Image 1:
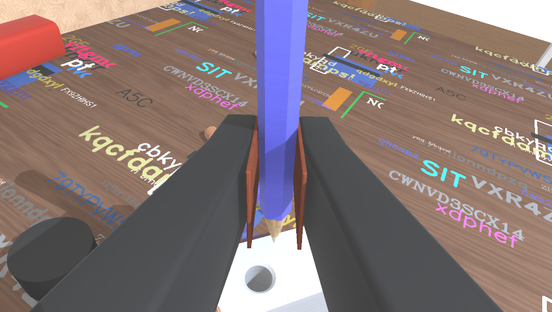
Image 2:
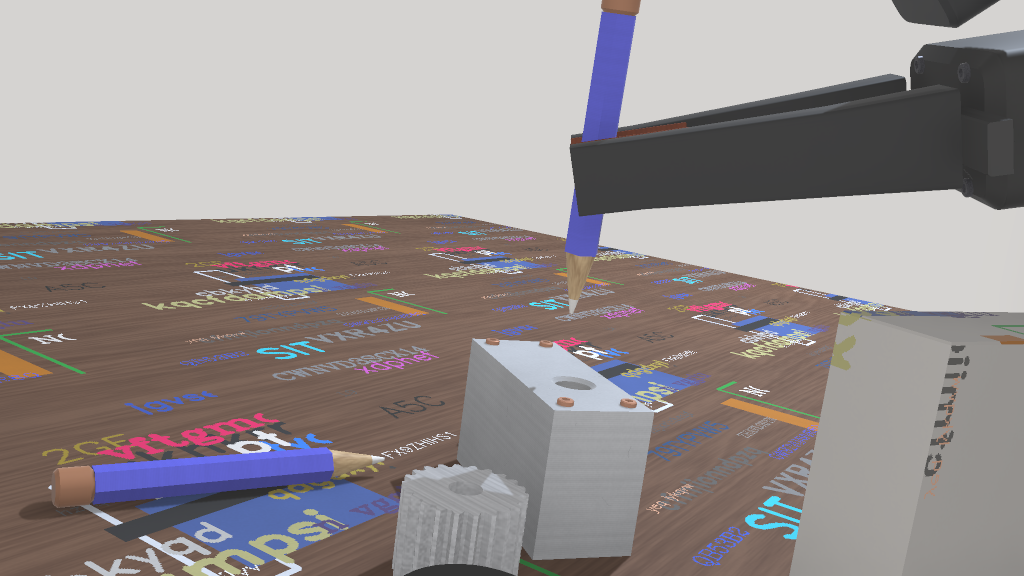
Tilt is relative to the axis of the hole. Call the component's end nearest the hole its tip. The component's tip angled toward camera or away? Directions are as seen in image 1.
away
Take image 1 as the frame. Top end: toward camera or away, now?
toward
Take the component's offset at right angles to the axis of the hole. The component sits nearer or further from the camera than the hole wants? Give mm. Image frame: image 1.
Further, 4.2 mm.
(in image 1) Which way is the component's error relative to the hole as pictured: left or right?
Right
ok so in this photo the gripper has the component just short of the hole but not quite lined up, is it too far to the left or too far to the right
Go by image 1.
too far to the right
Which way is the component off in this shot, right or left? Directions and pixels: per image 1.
It's off to the right.
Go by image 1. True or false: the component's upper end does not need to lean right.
false
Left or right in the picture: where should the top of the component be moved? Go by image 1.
Right
